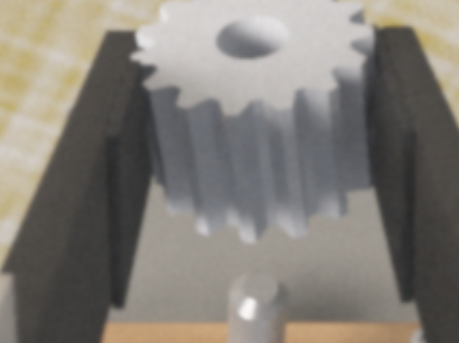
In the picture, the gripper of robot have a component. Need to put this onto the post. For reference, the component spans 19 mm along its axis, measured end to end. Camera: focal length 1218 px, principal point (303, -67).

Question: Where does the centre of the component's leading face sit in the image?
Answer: (267, 160)

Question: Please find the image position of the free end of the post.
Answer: (259, 287)

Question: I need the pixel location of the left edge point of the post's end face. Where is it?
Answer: (242, 285)

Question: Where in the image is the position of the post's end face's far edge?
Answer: (260, 272)

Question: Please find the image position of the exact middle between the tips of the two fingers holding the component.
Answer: (260, 94)

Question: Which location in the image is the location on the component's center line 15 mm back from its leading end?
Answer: (255, 64)

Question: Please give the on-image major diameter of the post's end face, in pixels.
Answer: 36 px

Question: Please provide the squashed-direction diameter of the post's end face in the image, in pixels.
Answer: 30 px

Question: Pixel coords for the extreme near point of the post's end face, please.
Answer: (258, 302)

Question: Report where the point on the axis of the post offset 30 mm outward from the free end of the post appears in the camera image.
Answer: (270, 140)

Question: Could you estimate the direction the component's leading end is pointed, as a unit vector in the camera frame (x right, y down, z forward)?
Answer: [0.08, 0.86, 0.51]

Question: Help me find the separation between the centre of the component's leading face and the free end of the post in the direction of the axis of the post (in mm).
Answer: 27.1 mm

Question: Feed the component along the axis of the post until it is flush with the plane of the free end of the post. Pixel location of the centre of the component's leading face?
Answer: (258, 291)

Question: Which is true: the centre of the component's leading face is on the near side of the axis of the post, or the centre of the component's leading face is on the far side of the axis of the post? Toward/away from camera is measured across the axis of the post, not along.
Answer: near side

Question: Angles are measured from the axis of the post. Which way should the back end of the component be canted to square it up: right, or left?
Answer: It should be canted right.

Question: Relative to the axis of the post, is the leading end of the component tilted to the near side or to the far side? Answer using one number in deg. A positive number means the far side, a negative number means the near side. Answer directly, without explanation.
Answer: -7

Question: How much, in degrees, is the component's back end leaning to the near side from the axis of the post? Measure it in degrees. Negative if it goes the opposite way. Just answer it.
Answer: -7
